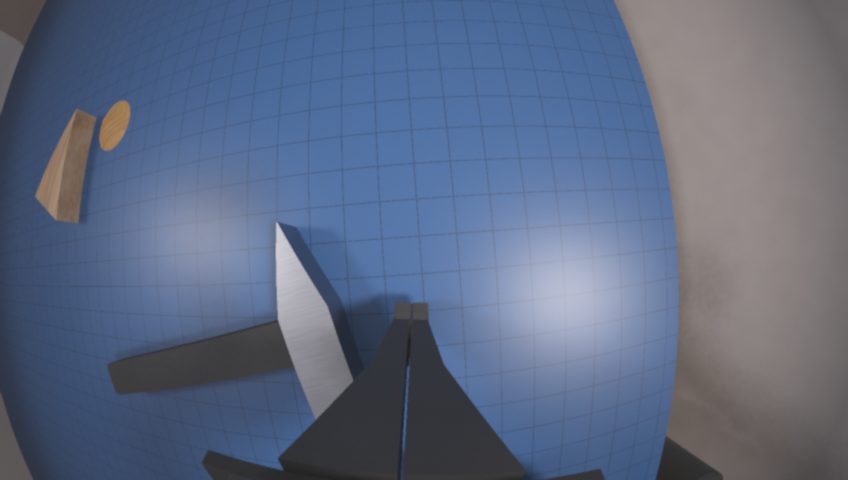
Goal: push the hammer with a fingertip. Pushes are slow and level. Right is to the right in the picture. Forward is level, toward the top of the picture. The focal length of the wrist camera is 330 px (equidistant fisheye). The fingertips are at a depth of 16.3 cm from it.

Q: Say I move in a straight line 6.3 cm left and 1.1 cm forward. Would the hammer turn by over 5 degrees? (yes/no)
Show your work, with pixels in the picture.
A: The push goes from [411, 315] to [291, 291].
In the picture, it goes mostly left.
The center of mass is at [305, 343].
The push's line passes above the center of mass.
Pushing left, above the center of mass, turns it counterclockwise.
Answer: yes
